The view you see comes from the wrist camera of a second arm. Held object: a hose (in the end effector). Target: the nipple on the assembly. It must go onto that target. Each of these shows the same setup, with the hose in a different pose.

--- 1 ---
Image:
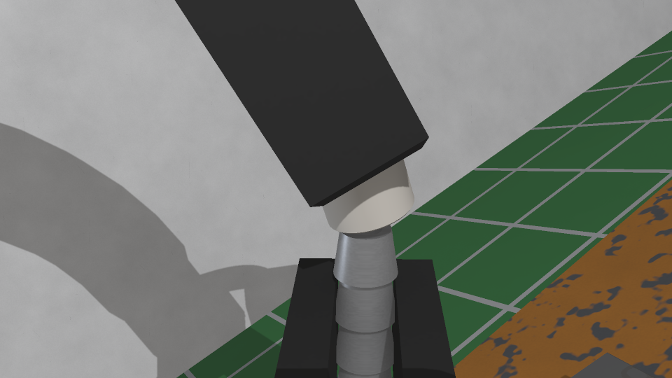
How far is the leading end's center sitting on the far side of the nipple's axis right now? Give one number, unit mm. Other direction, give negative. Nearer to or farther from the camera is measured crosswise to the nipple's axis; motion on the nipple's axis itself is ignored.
+1.4
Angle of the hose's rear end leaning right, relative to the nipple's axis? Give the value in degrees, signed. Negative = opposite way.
-16.0
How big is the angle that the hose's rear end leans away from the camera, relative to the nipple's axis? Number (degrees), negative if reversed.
-3.8
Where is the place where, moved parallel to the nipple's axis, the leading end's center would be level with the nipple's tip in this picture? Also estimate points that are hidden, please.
(371, 224)

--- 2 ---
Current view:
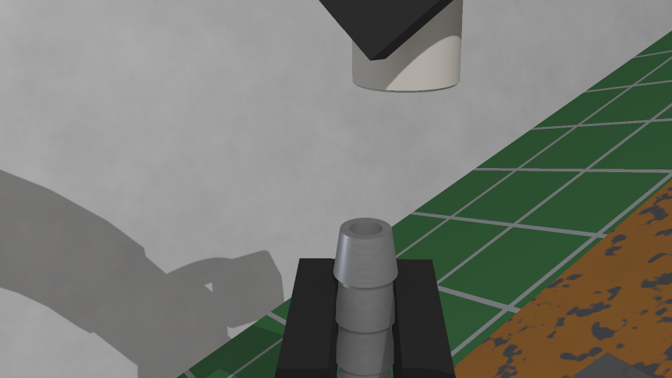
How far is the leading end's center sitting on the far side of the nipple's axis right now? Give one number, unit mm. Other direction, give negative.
-7.1
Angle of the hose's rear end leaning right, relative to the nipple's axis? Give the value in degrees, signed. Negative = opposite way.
-0.6
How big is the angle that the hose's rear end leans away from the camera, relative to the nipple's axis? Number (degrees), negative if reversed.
+2.2
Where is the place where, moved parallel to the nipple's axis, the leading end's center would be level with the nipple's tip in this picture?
(401, 251)

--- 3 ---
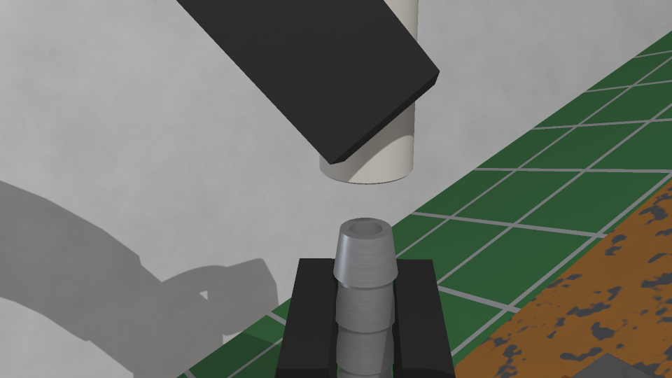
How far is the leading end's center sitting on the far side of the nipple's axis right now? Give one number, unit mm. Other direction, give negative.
0.0
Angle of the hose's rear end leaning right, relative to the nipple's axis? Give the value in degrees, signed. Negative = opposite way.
0.0
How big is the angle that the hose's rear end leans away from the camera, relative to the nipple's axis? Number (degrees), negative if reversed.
-0.2
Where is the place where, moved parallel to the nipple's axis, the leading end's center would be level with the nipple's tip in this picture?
(365, 228)
